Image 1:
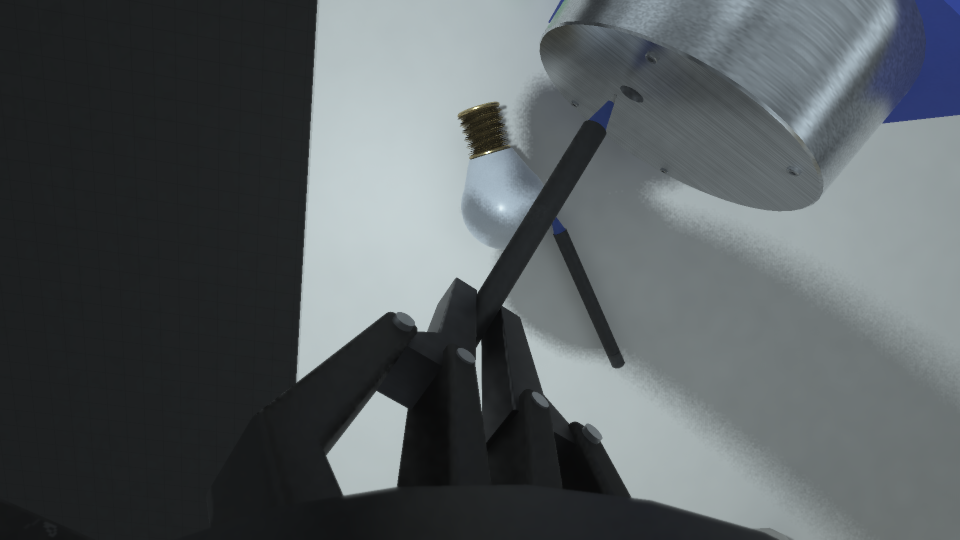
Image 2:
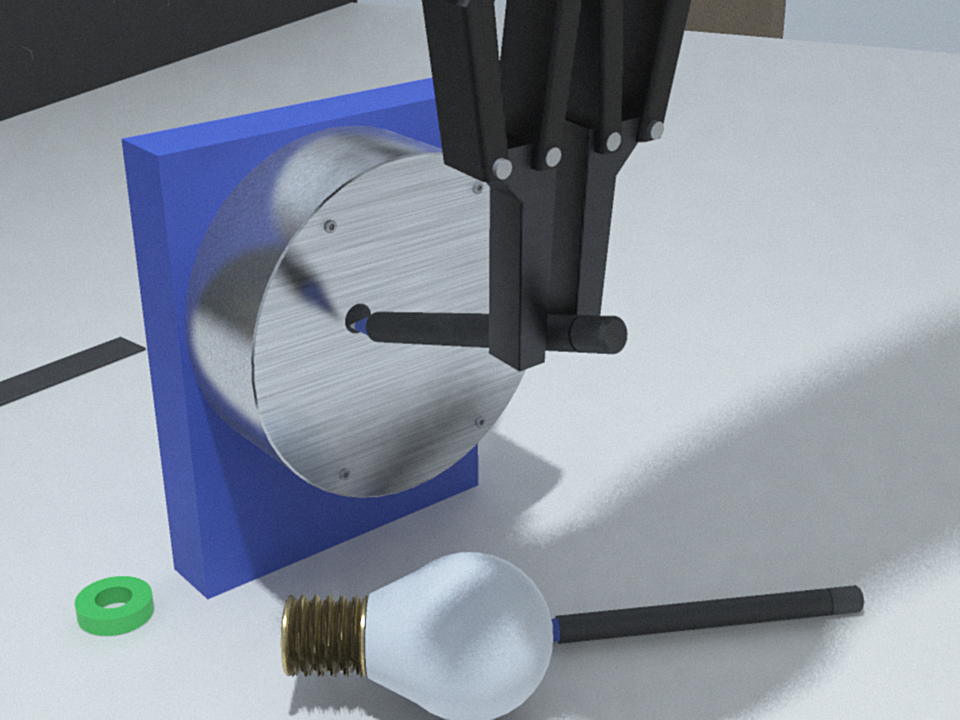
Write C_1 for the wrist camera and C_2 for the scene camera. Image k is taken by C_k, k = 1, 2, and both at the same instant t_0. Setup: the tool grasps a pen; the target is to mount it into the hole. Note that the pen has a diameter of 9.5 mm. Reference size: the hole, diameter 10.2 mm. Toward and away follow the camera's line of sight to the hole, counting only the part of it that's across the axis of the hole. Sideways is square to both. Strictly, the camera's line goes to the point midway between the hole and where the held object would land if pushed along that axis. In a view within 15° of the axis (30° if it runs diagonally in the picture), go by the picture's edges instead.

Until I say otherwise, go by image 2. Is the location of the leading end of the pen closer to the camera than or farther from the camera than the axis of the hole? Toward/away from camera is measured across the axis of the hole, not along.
closer
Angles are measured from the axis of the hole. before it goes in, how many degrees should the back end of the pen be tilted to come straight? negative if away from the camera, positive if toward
-11.6°
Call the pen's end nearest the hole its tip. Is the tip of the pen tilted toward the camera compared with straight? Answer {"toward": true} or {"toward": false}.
{"toward": false}
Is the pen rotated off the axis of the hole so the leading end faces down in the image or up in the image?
down
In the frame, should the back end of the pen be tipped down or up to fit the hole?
down
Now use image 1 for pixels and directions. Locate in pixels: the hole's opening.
(631, 94)
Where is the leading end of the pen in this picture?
(615, 94)
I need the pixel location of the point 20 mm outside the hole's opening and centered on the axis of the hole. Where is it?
(599, 140)
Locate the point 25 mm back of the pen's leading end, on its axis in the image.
(582, 148)
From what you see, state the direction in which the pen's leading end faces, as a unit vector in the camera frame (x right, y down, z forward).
[0.53, -0.84, 0.13]
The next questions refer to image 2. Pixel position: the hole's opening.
(358, 318)
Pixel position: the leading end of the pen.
(351, 326)
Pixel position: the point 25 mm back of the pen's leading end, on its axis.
(394, 327)
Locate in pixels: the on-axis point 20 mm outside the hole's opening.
(394, 338)
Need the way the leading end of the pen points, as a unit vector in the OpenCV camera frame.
[-0.59, -0.03, 0.81]
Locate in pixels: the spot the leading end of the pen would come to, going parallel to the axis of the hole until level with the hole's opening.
(345, 322)
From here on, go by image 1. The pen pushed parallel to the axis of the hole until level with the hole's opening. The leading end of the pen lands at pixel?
(621, 86)
